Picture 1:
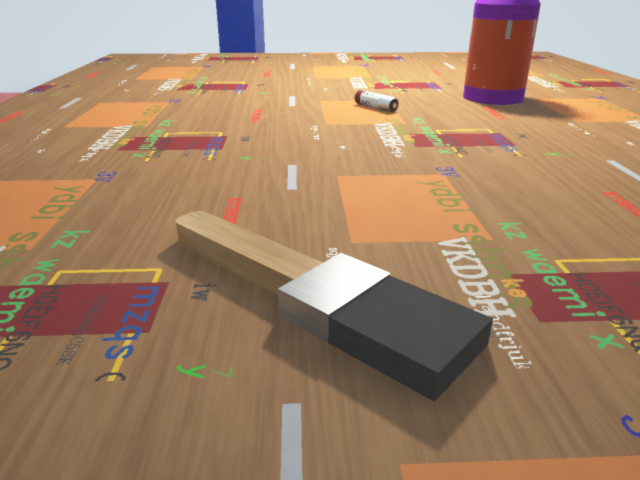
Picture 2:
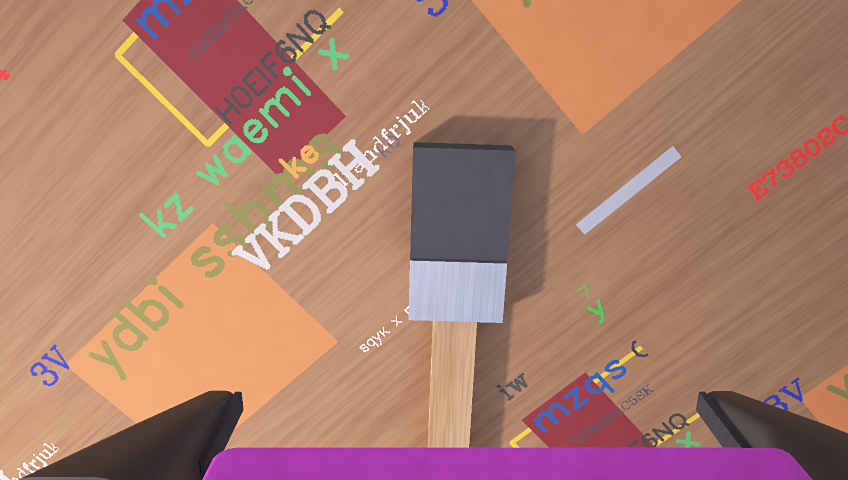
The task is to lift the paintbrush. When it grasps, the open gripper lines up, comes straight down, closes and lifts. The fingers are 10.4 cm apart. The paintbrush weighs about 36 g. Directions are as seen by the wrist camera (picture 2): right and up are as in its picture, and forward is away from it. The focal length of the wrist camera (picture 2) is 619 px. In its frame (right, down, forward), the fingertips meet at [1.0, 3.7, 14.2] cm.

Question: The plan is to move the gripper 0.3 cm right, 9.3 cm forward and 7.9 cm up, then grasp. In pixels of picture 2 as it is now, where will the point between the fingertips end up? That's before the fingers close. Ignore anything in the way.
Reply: [459, 128]

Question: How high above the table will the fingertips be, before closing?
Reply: 0.7 cm

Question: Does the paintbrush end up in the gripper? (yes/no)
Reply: no

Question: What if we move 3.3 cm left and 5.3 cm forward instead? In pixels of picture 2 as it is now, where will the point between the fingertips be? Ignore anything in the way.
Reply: [351, 357]

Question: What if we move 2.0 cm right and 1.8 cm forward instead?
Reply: [540, 382]

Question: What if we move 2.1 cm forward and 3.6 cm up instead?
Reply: [463, 242]

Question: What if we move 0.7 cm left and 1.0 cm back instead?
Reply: [438, 412]

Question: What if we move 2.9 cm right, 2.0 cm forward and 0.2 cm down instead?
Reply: [573, 389]

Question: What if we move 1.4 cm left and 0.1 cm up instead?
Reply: [409, 398]

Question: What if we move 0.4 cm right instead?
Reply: [489, 400]

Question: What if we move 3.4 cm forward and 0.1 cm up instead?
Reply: [460, 366]
